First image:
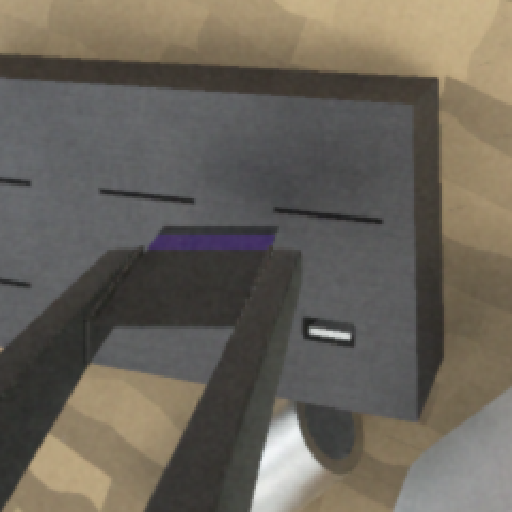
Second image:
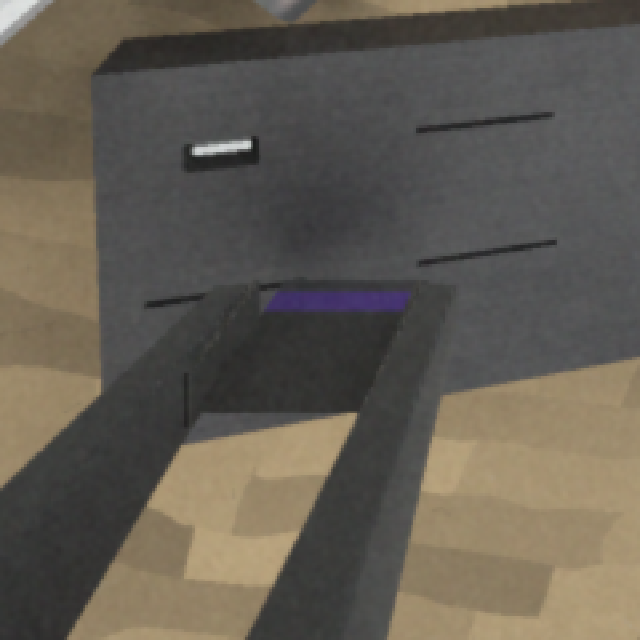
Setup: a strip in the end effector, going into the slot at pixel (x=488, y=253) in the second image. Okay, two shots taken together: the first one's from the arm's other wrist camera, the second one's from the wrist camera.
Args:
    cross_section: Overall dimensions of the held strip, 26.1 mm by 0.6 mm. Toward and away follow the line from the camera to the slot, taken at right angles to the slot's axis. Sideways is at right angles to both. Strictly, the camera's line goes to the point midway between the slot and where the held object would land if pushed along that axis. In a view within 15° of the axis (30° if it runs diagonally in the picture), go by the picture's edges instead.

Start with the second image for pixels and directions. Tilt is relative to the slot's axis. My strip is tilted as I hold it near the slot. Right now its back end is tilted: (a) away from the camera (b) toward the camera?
b
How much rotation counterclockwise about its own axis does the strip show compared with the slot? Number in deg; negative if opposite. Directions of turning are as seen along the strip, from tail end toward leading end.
-1
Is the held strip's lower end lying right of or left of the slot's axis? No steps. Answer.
Left
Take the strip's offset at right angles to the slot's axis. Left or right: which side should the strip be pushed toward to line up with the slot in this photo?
right
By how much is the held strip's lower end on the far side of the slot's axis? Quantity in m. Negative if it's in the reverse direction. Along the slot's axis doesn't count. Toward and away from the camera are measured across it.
-0.004
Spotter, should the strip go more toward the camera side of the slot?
No
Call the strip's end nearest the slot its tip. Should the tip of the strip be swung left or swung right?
It should be swung left.
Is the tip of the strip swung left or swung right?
It's swung right.
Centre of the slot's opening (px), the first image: (145, 196)
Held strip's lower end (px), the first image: (221, 227)
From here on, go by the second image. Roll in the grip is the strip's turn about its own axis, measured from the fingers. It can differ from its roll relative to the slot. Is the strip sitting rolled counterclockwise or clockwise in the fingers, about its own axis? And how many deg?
0°
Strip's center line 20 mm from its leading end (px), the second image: (321, 346)
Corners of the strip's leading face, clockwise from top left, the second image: (287, 280), (426, 280), (426, 283), (287, 283)
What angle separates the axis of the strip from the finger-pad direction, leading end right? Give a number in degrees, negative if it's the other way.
0
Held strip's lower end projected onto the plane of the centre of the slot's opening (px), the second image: (357, 263)
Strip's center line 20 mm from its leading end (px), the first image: (193, 276)
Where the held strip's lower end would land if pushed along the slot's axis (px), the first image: (236, 214)
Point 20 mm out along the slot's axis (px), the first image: (87, 234)
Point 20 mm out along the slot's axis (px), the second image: (503, 311)
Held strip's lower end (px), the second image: (356, 281)
